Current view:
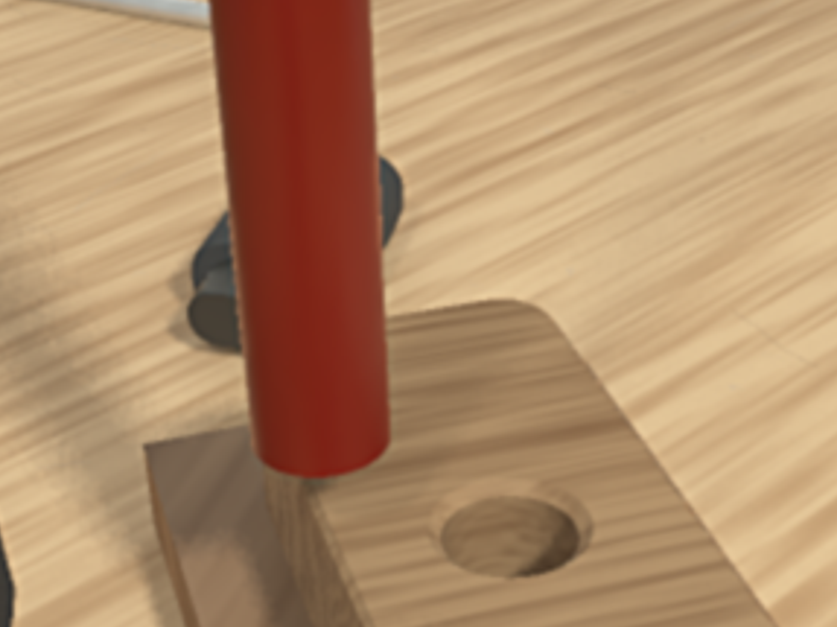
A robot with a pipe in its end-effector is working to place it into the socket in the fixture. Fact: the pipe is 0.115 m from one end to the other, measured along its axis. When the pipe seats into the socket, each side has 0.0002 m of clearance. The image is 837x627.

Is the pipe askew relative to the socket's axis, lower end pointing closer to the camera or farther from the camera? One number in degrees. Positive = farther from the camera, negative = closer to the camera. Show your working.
If it were straight, the pipe would be seen about 56° from end-on
It's seen about 57° from end-on
Its tail end leans 57 - 56 = 1° farther from the camera, so its lower end points closer to the camera
So: -1
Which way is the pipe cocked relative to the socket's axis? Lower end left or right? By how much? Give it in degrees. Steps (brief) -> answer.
Lower end at (321, 438)
30 mm back along its center line: (296, 86)
If it were straight, that would be at (297, 88)
The difference has a component of 1.6 px left
At about 14.1 px/mm, that's 1.6 / 14.1 = 0.1 mm
Its tail end leans asin(0.1 / 30) = 0° that way
So: 0°
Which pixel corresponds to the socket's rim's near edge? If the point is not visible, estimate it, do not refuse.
(514, 569)
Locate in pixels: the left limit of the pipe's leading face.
(251, 440)
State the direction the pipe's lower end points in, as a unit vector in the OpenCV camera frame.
[0.01, 0.83, 0.56]
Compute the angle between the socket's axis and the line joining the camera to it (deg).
53°
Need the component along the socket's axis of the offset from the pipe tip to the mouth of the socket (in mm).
9.4 mm
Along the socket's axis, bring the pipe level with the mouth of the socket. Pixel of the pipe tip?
(328, 531)
